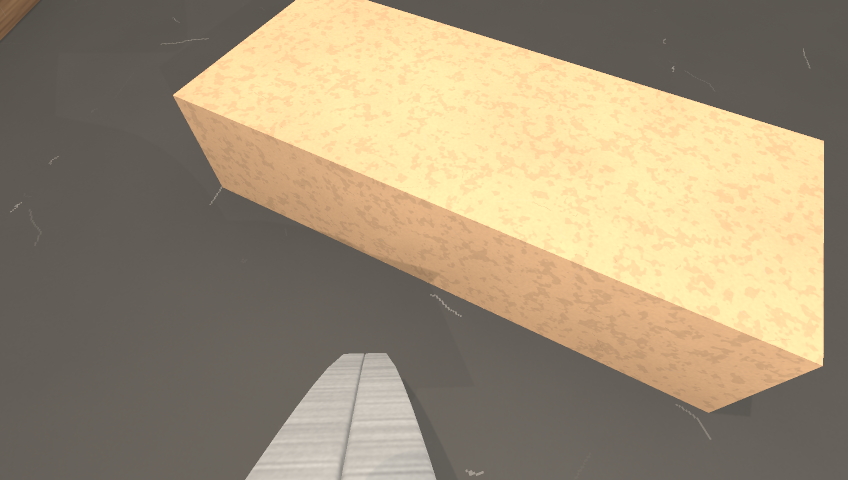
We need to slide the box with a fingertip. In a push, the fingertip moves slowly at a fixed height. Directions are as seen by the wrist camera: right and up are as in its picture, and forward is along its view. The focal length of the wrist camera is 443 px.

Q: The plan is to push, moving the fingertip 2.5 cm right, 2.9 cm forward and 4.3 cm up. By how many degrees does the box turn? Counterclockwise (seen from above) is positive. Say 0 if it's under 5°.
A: 0

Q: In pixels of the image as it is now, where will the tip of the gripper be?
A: (460, 205)

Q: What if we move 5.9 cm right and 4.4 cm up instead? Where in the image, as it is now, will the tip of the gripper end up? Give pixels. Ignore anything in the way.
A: (613, 194)
